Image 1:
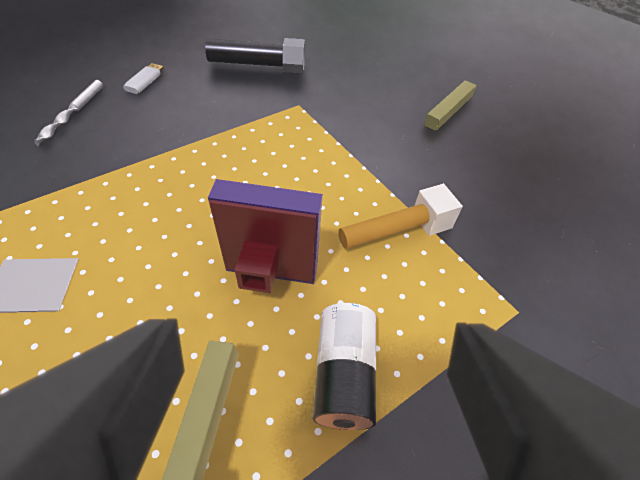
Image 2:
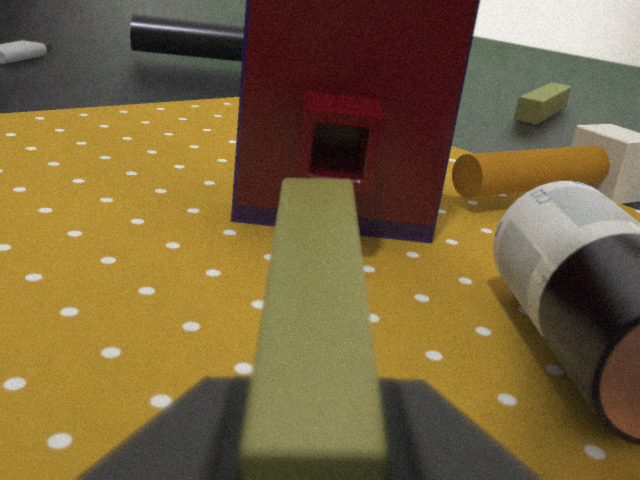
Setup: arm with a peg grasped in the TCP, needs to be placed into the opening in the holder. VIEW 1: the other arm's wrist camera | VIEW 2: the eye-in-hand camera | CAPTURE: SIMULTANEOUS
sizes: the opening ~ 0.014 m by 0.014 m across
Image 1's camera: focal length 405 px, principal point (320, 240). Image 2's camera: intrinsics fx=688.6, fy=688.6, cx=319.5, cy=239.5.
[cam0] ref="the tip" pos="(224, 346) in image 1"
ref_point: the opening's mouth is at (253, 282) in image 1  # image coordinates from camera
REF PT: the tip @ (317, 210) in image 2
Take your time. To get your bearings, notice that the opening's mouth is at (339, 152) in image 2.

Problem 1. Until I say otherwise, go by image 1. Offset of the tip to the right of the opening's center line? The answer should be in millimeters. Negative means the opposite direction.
-5.0
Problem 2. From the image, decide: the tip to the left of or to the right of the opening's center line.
Left
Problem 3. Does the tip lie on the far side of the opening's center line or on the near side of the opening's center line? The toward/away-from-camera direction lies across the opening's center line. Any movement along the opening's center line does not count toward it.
Far side
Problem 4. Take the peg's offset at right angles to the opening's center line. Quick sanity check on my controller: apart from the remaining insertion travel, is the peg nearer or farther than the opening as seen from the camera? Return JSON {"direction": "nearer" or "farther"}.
{"direction": "farther"}
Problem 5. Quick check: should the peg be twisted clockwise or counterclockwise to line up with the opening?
clockwise
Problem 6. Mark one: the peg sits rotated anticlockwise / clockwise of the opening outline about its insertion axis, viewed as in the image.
anticlockwise
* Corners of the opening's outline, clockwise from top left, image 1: (240, 274), (264, 277), (265, 290), (243, 286)
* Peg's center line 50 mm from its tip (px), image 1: (192, 449)
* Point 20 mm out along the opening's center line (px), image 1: (244, 312)
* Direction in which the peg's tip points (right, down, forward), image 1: [0.15, -0.78, 0.61]
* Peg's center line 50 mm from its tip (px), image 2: (315, 345)
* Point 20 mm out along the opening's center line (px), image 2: (341, 177)
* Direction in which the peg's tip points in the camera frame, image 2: [0.00, -0.40, 0.92]
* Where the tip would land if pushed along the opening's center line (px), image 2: (318, 152)
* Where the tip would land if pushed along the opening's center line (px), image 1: (244, 281)
